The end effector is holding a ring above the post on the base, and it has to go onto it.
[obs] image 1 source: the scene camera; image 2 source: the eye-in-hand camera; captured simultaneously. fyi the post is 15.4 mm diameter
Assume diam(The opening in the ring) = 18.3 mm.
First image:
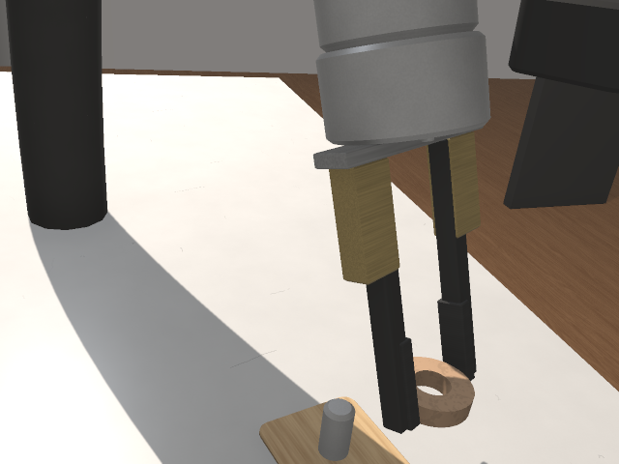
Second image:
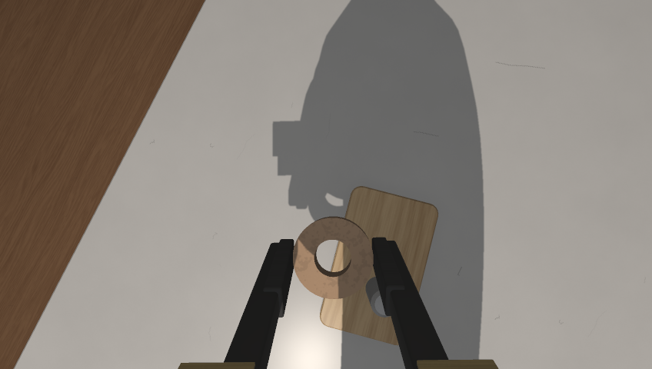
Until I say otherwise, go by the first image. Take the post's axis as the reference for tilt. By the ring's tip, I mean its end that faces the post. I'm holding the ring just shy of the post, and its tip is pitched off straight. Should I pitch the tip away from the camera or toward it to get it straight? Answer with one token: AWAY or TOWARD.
AWAY
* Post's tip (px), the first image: (339, 406)
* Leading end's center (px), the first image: (427, 398)
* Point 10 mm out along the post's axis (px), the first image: (342, 390)
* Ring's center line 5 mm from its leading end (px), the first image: (430, 390)
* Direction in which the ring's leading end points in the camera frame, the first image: [-0.15, 0.90, 0.42]
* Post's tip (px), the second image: (385, 304)
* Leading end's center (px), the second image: (333, 254)
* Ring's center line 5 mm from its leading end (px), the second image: (333, 256)
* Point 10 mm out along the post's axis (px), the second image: (388, 311)
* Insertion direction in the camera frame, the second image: [0.02, 0.03, 1.00]
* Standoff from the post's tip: 9.6 mm
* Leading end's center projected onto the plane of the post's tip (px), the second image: (333, 250)
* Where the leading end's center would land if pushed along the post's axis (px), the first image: (424, 413)
